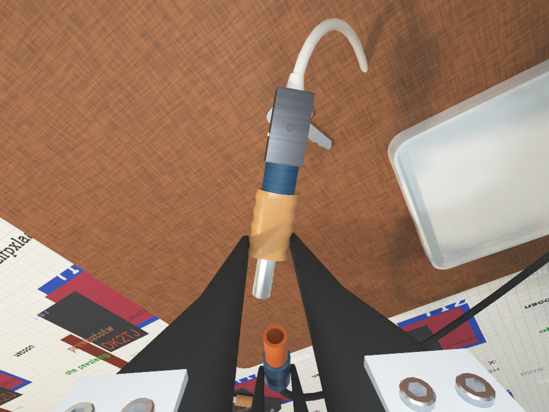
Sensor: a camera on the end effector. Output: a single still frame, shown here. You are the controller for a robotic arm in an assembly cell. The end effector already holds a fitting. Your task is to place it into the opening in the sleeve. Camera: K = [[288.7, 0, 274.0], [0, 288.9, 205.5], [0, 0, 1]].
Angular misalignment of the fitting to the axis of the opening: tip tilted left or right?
Left
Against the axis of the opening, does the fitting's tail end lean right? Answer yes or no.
Yes
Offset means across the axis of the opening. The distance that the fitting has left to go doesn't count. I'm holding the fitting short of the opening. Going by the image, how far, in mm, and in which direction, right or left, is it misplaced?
5.0 mm, left
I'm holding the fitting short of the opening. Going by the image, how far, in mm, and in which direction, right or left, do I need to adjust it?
5.0 mm, right
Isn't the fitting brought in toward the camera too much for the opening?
No
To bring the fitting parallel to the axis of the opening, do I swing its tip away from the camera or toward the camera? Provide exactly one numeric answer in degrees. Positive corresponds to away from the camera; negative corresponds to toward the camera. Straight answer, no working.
+23
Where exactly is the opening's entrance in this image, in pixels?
(275, 335)
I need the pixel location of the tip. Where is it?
(261, 294)
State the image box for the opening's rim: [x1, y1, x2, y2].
[266, 327, 283, 344]
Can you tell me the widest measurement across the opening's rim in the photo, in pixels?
17 px
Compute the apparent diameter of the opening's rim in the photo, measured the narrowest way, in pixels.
16 px
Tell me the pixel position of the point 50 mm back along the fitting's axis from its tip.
(279, 181)
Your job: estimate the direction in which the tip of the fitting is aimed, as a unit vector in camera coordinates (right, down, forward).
[-0.16, 0.97, 0.20]
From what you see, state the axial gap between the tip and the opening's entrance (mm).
30.5 mm
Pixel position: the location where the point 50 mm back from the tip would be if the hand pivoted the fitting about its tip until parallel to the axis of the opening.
(251, 199)
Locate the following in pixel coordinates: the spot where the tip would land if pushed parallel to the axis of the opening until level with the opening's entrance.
(264, 333)
